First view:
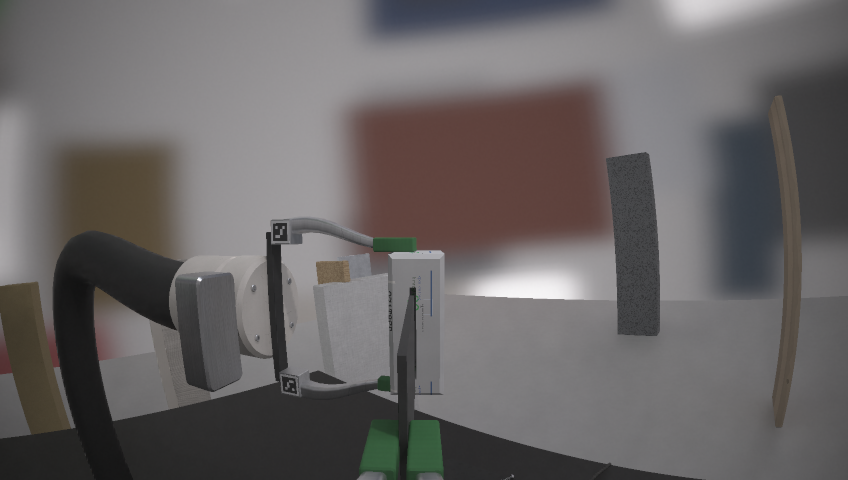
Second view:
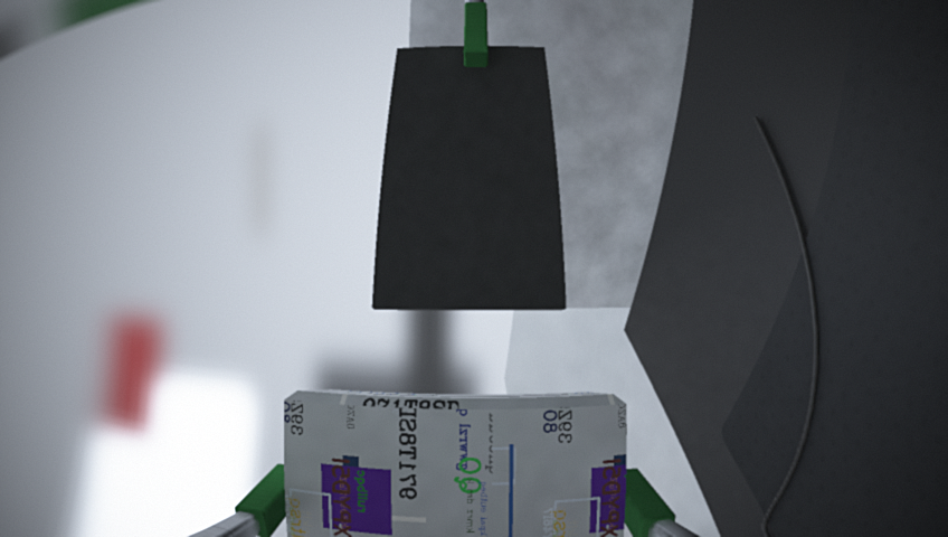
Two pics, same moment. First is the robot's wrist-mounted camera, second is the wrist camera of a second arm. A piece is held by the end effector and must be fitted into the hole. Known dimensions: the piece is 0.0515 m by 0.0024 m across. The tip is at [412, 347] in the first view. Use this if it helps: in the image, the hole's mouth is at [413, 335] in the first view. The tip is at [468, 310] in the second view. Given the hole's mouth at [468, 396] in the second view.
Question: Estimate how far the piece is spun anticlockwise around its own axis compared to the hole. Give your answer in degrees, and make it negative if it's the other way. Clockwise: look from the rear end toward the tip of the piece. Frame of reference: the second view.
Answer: 0
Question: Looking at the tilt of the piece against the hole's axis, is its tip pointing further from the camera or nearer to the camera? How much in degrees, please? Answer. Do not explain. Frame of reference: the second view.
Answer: 0°
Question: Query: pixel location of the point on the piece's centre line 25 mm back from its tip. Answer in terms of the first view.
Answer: [410, 364]
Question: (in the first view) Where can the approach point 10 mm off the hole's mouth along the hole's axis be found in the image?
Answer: [412, 340]
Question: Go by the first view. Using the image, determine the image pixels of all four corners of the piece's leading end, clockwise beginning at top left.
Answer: [409, 295], [414, 295], [414, 394], [410, 394]
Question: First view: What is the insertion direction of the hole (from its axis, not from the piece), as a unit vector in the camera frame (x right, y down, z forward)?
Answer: [-0.01, -0.02, 1.00]
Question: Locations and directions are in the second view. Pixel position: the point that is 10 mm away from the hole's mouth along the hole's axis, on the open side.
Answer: [468, 357]
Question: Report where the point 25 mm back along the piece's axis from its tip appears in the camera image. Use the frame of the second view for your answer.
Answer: [469, 220]
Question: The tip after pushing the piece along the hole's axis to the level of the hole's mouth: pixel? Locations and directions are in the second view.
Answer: [468, 396]
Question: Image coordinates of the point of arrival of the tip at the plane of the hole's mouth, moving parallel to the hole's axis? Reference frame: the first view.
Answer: [413, 335]
